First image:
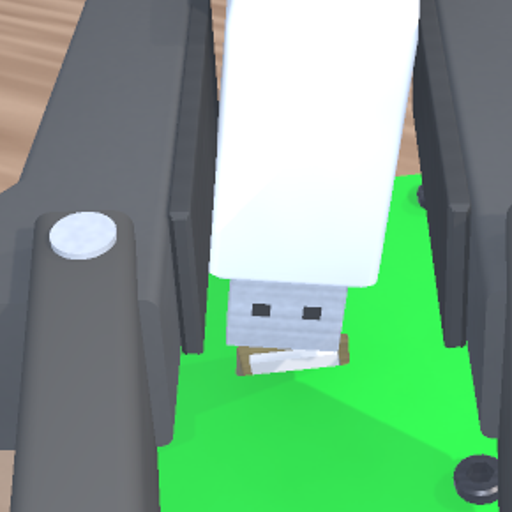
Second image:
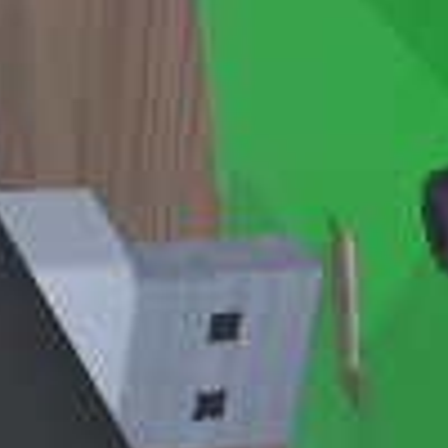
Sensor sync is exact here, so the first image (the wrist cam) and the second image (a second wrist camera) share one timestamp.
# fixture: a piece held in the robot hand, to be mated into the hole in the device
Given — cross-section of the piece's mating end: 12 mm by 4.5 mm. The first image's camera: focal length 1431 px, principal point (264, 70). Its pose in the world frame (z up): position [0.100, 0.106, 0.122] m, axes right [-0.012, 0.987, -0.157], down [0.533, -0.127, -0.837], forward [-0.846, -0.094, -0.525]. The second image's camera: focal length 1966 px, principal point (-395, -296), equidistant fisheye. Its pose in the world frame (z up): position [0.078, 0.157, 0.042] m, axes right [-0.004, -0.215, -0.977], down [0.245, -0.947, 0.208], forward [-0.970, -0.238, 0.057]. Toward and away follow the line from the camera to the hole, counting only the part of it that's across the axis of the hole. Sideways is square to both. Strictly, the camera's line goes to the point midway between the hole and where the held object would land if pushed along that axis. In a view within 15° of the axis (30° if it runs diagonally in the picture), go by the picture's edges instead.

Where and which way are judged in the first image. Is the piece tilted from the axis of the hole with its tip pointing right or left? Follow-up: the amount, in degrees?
Left, 13°
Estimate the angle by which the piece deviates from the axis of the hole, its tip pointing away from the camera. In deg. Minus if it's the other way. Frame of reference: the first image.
+5
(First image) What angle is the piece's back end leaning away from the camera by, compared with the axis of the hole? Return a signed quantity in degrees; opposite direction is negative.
-5
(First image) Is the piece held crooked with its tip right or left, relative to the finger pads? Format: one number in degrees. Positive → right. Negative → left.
-7
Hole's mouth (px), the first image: (292, 354)
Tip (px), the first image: (281, 334)
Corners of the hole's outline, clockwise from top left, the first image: (237, 345), (348, 333), (349, 364), (235, 376)
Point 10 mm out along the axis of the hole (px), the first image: (278, 284)
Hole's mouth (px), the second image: (344, 315)
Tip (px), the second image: (296, 338)
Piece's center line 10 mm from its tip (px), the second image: (133, 351)
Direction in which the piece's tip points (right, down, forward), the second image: [1.00, 0.01, 0.05]
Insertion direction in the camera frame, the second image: [0.98, -0.21, -0.06]
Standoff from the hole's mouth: 3.1 mm
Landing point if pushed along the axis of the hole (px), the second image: (345, 324)
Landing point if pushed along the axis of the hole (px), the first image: (286, 355)
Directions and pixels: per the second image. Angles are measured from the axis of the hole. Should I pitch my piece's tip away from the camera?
No.
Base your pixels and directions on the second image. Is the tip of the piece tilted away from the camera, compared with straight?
Yes
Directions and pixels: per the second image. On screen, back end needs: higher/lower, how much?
Lower, 9°
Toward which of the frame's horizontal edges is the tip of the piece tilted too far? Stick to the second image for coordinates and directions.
Toward the bottom edge
